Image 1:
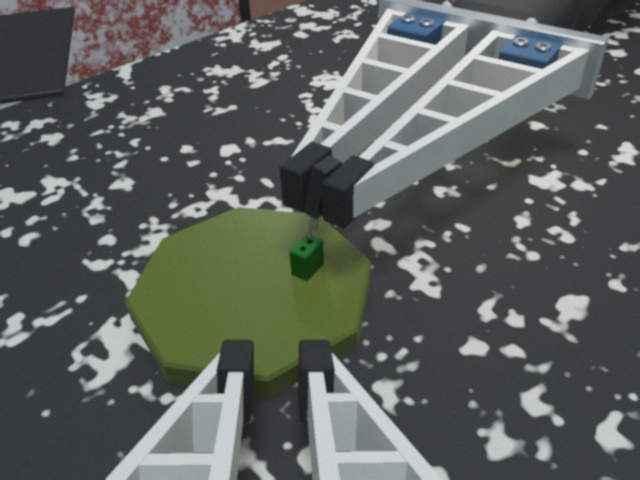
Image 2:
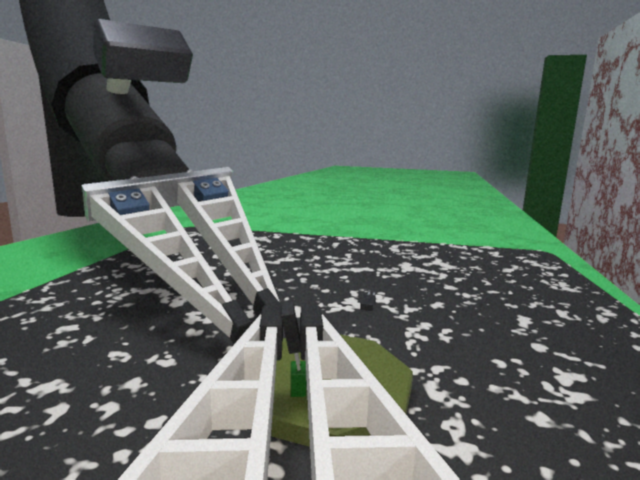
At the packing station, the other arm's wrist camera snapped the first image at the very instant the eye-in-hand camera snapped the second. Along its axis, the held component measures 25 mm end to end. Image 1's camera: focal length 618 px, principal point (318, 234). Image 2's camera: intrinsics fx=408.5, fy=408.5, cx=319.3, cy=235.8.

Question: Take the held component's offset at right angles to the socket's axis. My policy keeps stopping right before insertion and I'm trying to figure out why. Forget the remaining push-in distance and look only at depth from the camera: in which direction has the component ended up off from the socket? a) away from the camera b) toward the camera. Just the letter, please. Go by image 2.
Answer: b
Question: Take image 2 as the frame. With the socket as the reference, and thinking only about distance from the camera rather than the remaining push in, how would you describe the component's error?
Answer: Closer to the camera than the target
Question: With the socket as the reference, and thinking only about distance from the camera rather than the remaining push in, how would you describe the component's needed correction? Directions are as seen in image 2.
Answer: Further from the camera
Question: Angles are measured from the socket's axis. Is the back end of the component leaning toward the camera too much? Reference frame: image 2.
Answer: Yes
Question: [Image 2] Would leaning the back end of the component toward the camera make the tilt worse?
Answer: Yes
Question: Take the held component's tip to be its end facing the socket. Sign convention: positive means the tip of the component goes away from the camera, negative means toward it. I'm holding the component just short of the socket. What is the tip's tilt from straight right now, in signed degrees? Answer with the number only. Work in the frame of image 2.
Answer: 6.7
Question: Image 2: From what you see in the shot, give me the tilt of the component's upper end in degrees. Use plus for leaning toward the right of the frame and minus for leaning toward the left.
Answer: -10.1°
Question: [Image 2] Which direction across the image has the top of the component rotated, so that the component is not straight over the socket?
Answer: Left
